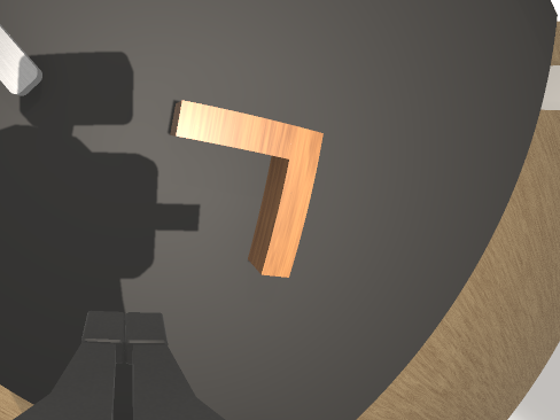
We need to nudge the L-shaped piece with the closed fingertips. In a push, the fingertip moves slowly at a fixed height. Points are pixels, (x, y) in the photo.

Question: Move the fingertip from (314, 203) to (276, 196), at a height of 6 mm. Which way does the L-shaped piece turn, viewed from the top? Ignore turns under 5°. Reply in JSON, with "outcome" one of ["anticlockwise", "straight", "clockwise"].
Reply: {"outcome": "clockwise"}
